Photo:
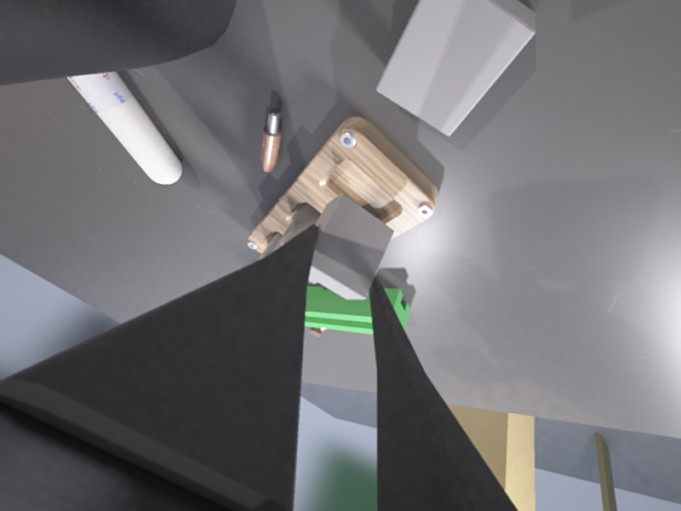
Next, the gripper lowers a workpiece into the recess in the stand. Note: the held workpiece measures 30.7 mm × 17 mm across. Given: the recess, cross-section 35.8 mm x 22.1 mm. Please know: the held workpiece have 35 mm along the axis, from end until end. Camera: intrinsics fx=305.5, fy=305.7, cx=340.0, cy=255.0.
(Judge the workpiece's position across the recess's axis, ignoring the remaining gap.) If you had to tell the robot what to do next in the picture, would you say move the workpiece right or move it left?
I'd say move it left.
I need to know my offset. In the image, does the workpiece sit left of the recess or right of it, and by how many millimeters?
Right of it, 4 mm
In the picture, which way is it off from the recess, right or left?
right
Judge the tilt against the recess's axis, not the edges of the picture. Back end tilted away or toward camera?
away
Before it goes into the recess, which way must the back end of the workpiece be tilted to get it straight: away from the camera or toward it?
The back end must be tilted 15.3° toward the camera.
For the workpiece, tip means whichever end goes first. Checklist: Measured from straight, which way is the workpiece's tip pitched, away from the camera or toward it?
The tip is pitched 15.3° toward the camera.
